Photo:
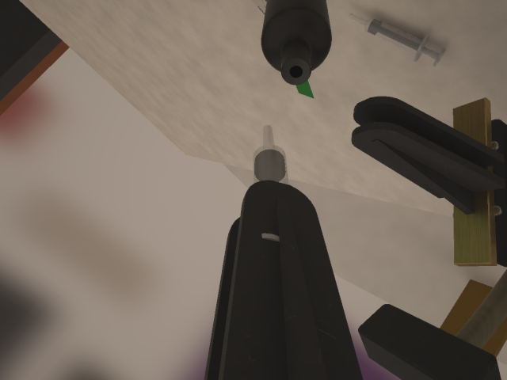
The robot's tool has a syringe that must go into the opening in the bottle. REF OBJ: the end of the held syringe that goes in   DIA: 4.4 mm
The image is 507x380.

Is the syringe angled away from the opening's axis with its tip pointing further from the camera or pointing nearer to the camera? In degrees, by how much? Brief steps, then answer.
If it were straight, the syringe would be seen about 35° from end-on
It's seen about 33° from end-on
Its tail end leans 35 - 33 = 2° nearer to the camera, so its tip points further from the camera
Answer: 2° further

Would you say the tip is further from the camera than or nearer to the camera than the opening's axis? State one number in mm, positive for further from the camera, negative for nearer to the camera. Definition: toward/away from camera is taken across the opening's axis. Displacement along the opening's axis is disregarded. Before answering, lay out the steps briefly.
Tip at (267, 128), opening at (296, 71)
Gap along the axis ≈ 8.3 mm
Pushed straight in, it lands at (268, 116)
Its miss has a component of 45.9 px further from the camera
Scale that way ≈ 2.28 px/mm
Offset = 45.9 / 2.28 = 20.1 mm
Answer: 20.1

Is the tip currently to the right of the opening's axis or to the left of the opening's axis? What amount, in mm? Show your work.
Tip at (267, 128), opening at (296, 71)
Gap along the axis ≈ 8.3 mm
Pushed straight in, it lands at (268, 116)
Its miss has a component of 24.9 px to the left
Scale that way ≈ 2.57 px/mm
Offset = 24.9 / 2.57 = 9.7 mm
Answer: 9.7 mm left

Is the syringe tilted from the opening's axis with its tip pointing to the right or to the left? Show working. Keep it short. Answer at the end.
Tip at (267, 128)
30 mm back along its center line: (270, 178)
If it were straight, that would be at (263, 180)
The difference has a component of 7.3 px to the right
At about 2.97 px/mm, that's 7.3 / 2.97 = 2.5 mm
Its tail end leans asin(2.5 / 30) = 5° that way, so its tip points to the left
Answer: left
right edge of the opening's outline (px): (302, 72)
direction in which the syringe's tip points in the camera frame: [0.00, -0.67, 0.74]
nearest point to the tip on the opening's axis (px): (296, 83)
